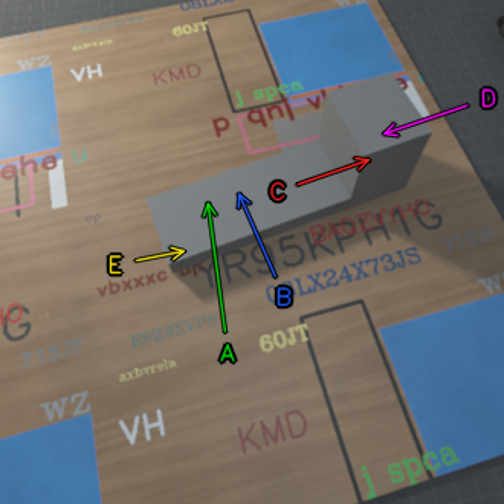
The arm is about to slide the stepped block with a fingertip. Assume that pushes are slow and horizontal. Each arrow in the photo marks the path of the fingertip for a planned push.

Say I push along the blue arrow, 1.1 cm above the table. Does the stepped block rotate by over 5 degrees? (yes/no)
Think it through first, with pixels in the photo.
The push goes from [275, 276] to [239, 194].
In the photo, it goes mostly up.
The center of mass is at [320, 167]. Projected to the push's height, it's at [318, 176].
The push's line passes left of the center of mass.
Pushing up, left of the center of mass, turns it clockwise.
Answer: yes
